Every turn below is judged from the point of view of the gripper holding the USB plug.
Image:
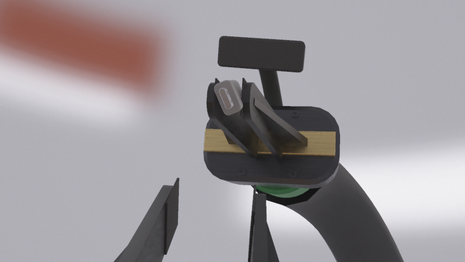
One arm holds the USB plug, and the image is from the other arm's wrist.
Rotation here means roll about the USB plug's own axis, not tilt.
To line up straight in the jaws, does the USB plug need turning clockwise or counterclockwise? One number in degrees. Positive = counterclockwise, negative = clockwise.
+23

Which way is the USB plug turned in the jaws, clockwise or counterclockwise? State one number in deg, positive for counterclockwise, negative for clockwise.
-23
